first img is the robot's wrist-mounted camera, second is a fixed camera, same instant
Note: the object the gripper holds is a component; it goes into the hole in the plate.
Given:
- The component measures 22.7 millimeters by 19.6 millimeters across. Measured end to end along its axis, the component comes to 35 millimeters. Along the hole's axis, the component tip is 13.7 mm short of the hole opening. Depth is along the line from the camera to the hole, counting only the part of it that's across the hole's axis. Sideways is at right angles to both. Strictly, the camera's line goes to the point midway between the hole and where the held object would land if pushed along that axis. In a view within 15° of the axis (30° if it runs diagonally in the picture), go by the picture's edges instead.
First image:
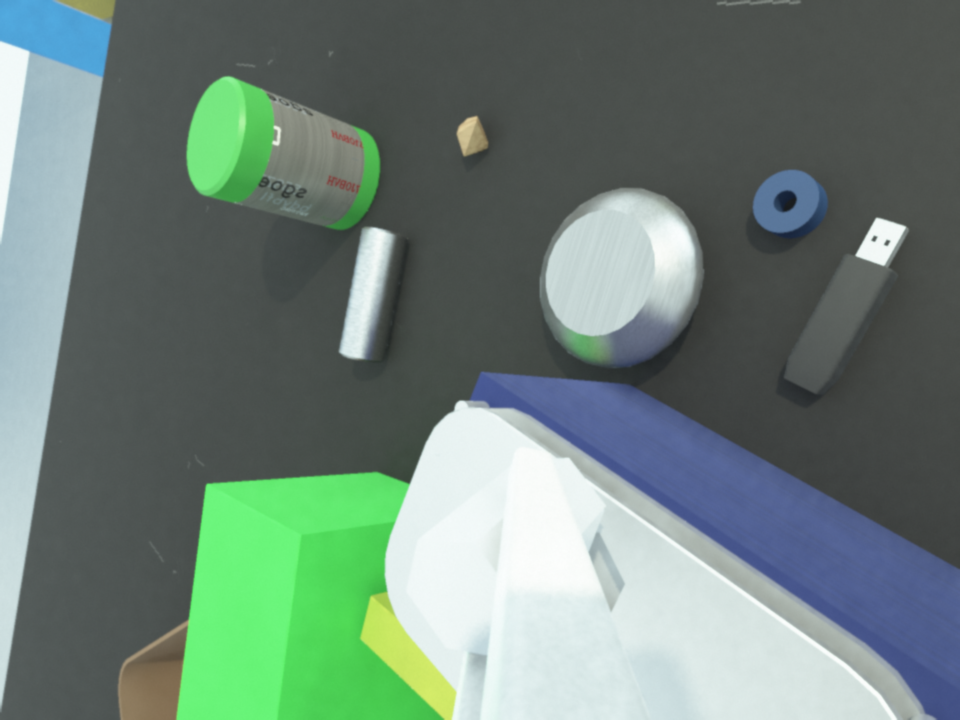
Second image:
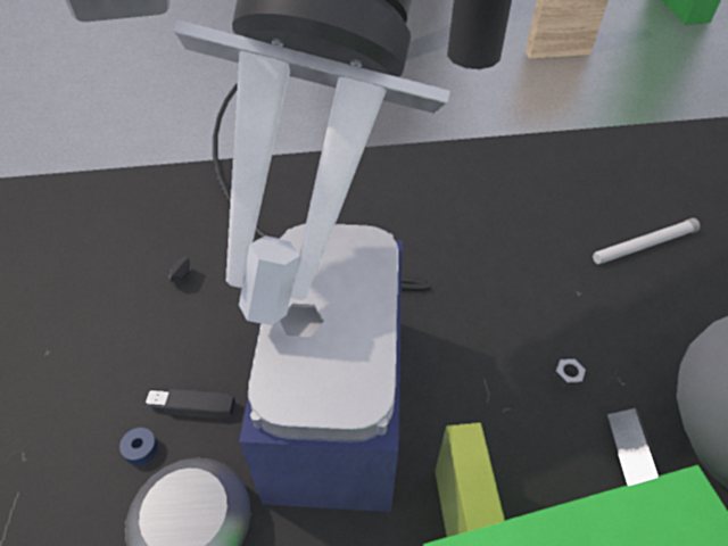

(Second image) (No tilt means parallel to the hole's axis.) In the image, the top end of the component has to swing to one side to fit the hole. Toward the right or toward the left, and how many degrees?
Toward the left, 17°
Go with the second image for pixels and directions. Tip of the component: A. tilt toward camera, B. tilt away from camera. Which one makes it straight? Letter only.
B
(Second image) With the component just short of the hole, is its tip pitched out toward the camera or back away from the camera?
Out toward the camera
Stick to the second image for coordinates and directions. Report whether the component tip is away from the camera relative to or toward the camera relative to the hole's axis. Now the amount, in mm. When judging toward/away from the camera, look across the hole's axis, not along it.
toward, 0.3 mm
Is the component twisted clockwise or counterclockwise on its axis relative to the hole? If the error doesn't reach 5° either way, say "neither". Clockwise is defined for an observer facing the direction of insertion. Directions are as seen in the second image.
neither
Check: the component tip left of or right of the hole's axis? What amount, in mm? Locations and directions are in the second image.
left, 17.4 mm
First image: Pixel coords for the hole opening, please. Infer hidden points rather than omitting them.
(578, 576)
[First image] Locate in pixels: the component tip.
(553, 504)
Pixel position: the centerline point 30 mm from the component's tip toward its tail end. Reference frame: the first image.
(475, 582)
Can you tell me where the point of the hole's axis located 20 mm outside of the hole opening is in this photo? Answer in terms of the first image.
(521, 594)
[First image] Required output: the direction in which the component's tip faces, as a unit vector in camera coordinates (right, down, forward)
[0.53, -0.25, 0.81]
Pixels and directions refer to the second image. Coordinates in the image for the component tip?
(262, 310)
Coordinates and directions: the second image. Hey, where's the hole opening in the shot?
(301, 319)
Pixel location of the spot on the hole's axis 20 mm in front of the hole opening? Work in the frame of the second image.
(298, 295)
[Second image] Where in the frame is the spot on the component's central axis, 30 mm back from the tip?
(273, 258)
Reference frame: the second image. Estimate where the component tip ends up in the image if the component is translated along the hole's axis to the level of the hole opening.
(266, 326)
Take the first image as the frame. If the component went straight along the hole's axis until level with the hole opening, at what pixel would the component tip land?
(590, 498)
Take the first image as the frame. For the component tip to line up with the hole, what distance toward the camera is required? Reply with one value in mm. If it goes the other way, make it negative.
-8.2
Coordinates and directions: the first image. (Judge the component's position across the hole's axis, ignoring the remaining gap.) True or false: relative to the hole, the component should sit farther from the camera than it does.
True
